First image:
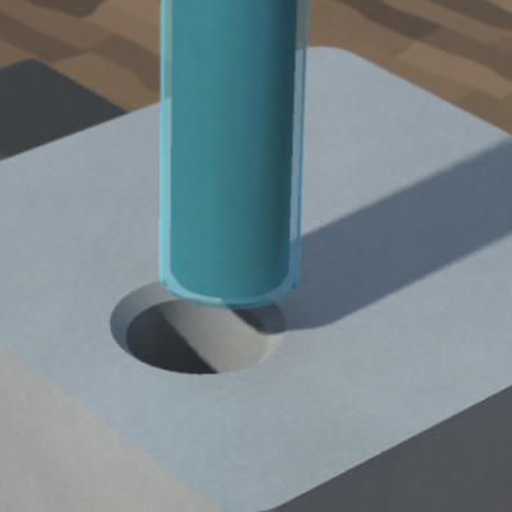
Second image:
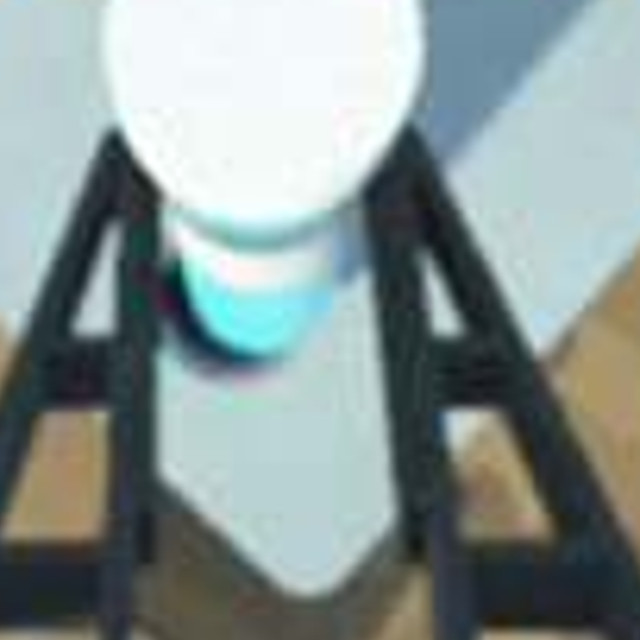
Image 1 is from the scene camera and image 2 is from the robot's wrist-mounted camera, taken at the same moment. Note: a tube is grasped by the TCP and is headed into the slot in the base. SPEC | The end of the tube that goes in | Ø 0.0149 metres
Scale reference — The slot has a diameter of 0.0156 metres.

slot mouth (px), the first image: (198, 324)
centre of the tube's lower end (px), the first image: (229, 284)
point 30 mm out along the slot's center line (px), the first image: (206, 73)
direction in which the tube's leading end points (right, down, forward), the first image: [-0.01, 0.92, 0.40]
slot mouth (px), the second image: (233, 295)
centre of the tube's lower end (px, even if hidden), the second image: (262, 280)
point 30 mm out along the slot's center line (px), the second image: (240, 310)
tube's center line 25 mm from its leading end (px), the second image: (262, 248)
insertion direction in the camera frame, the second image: [0.00, 0.08, 1.00]
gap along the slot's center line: 4.2 mm
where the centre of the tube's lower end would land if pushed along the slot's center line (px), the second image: (260, 278)
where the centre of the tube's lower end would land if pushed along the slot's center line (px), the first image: (227, 317)
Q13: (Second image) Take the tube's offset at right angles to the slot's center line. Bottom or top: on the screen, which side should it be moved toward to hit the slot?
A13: bottom
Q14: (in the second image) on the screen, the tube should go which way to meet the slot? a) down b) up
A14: a
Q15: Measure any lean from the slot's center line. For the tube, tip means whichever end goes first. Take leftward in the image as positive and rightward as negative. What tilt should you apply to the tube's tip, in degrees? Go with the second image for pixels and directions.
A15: 2°
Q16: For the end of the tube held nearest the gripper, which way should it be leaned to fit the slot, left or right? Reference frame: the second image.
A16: right
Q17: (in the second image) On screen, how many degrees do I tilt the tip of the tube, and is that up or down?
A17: 9°, up
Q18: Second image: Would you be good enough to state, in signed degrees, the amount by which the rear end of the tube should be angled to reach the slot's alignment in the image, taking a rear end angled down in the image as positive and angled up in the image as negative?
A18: +9°
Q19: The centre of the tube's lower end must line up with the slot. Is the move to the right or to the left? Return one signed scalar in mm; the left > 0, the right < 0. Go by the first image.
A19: 3.1
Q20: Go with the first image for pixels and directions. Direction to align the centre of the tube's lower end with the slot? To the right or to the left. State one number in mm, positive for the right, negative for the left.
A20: -3.1
